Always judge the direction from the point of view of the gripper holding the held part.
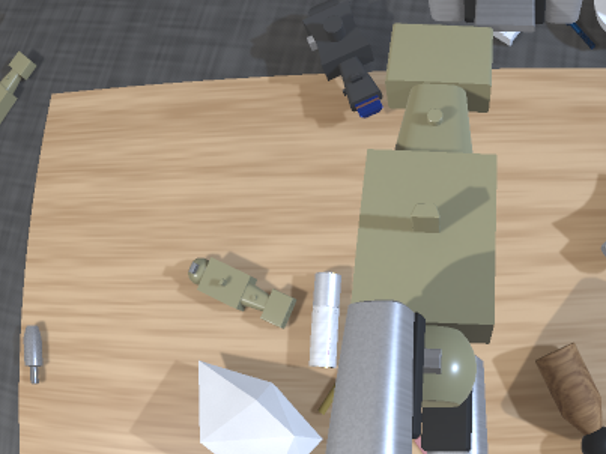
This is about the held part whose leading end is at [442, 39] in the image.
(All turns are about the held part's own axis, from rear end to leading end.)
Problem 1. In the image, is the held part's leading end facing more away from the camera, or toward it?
away

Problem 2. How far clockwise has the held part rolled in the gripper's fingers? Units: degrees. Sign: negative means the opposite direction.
20
